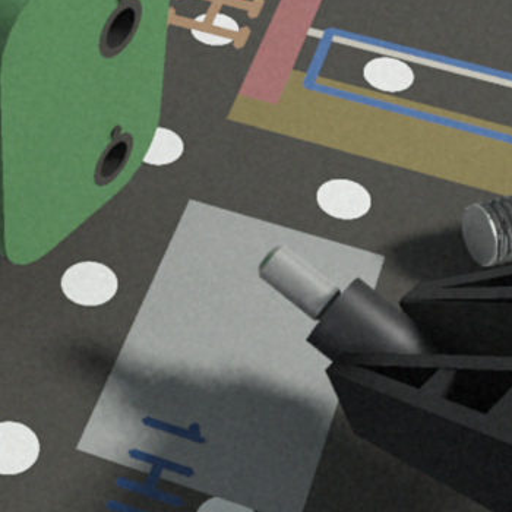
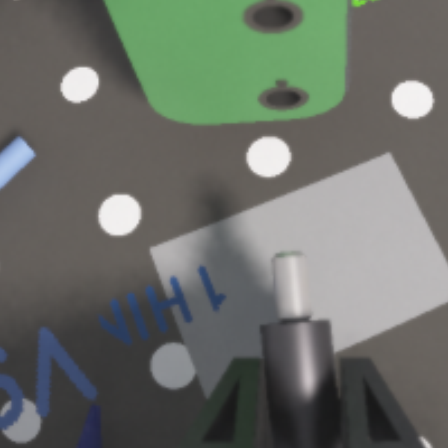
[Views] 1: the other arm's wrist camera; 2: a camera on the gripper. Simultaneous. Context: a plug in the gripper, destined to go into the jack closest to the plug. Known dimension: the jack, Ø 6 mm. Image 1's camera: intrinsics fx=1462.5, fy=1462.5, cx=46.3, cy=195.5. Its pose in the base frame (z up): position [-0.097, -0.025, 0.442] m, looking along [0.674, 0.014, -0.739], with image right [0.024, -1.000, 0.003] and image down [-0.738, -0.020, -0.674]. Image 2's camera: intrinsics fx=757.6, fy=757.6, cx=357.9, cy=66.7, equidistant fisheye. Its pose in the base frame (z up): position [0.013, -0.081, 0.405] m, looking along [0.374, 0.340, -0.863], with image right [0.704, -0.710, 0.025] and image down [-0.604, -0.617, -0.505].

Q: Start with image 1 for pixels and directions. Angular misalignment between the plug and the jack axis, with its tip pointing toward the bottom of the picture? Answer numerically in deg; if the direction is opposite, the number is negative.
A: -7

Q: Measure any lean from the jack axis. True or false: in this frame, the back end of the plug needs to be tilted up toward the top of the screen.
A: True

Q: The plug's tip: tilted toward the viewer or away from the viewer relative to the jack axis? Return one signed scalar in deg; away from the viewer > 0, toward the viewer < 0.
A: -11

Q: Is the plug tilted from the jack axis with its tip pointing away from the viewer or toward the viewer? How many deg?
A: 11° toward
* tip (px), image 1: [267, 257]
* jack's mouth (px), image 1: [113, 159]
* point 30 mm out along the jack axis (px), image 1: [285, 266]
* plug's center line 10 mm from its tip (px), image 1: [326, 304]
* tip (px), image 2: [288, 252]
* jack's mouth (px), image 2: [283, 98]
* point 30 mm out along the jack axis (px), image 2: [293, 269]
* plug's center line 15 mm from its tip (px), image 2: [297, 347]
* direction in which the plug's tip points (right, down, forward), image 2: [-0.10, -0.95, 0.30]
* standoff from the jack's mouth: 27 mm
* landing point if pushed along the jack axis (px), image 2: [280, 97]
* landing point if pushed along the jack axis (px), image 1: [111, 159]

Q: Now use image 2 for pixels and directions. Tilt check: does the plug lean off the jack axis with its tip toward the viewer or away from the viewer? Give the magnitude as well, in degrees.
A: 13° toward
